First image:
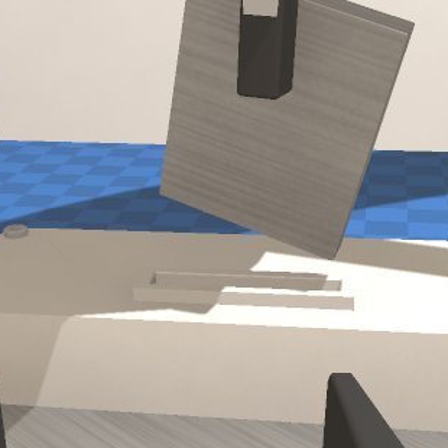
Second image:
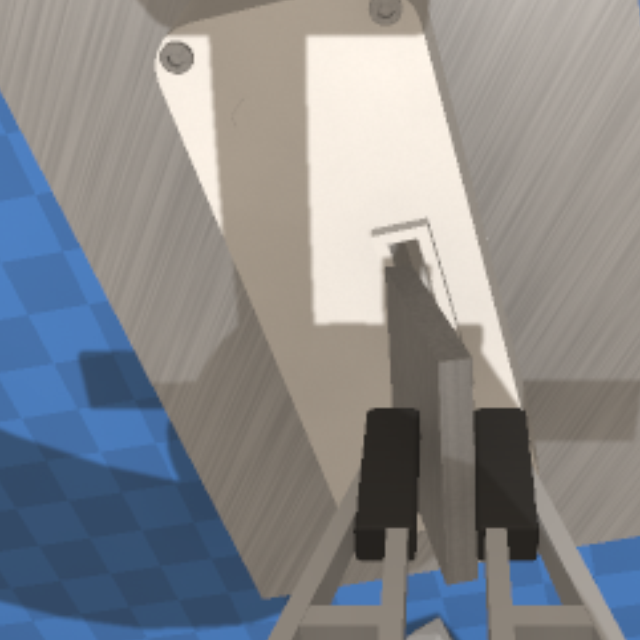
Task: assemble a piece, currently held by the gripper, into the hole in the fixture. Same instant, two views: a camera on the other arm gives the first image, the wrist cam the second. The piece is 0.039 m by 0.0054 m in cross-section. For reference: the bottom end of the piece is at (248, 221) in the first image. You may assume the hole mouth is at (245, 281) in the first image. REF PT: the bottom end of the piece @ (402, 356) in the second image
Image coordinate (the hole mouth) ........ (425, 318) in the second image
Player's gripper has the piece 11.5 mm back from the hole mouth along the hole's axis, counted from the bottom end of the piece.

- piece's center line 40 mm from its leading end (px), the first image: (291, 38)
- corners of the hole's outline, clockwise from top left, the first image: (155, 271), (340, 279), (340, 290), (149, 283)
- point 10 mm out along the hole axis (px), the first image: (244, 235)
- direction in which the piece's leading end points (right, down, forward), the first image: [-0.16, 0.69, 0.70]
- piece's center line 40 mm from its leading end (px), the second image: (447, 449)
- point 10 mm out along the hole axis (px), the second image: (425, 347)
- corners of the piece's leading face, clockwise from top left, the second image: (384, 266), (411, 264), (419, 440), (394, 444)
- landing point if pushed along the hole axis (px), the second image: (404, 321)
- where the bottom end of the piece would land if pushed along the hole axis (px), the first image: (248, 272)

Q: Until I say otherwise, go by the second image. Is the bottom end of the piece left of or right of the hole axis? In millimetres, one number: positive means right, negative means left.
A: -5

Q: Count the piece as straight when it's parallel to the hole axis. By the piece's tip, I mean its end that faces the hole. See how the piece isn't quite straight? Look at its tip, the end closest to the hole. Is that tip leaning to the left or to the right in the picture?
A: Left

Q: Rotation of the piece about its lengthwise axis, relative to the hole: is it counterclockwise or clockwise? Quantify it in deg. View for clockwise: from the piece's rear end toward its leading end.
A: clockwise, 13°

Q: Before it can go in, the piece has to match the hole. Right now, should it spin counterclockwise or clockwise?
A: counterclockwise

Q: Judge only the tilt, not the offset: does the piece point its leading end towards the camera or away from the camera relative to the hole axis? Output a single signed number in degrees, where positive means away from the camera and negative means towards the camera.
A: 17

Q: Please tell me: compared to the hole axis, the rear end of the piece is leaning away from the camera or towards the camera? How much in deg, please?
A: towards, 17°

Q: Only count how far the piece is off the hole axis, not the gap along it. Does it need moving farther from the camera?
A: No.

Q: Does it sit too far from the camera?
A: Yes.

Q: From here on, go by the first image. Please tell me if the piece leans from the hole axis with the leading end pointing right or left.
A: left

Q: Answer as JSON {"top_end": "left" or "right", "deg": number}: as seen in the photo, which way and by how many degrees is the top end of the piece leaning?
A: {"top_end": "right", "deg": 11}
